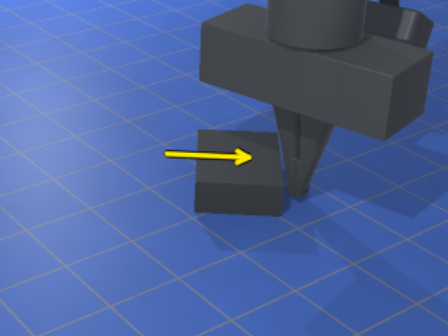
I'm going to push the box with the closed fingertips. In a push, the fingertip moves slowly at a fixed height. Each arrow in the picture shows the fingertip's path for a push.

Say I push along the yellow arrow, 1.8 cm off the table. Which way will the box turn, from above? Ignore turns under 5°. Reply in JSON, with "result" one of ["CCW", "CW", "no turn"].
{"result": "CW"}
